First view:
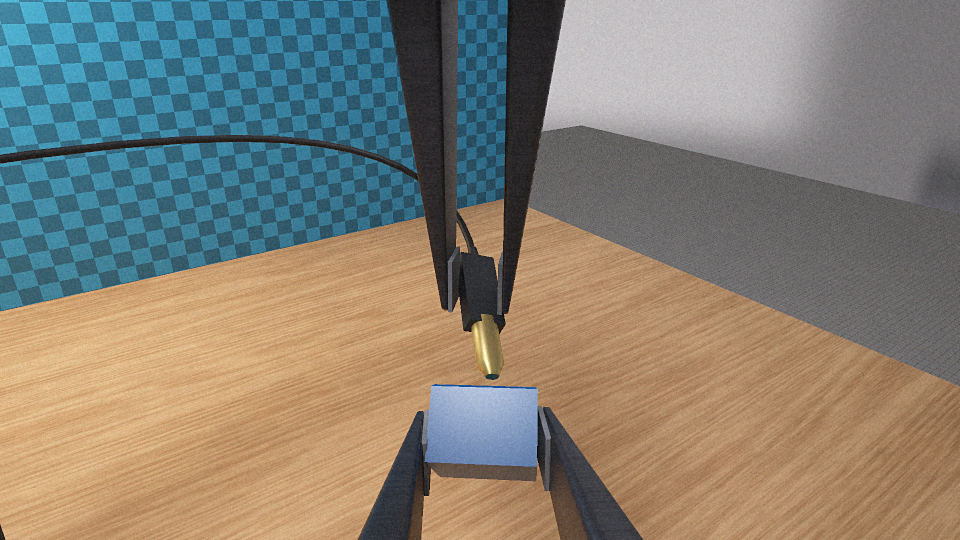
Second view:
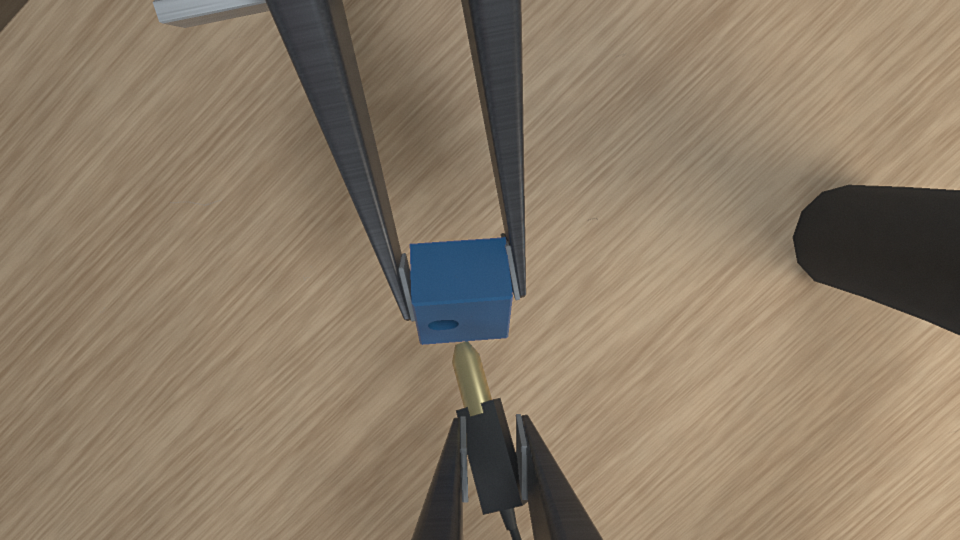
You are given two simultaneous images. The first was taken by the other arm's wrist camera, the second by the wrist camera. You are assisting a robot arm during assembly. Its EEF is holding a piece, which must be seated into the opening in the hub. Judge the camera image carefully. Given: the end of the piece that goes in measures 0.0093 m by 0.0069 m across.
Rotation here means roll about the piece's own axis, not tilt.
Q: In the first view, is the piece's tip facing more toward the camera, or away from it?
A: toward
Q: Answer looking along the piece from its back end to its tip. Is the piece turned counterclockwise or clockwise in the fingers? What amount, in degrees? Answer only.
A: counterclockwise, 24 degrees
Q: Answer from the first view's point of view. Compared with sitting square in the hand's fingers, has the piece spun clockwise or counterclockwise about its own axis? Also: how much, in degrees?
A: clockwise, 24 degrees
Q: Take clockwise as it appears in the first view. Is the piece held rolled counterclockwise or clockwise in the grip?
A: clockwise
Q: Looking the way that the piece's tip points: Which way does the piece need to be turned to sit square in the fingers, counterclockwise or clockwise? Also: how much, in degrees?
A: clockwise, 24 degrees
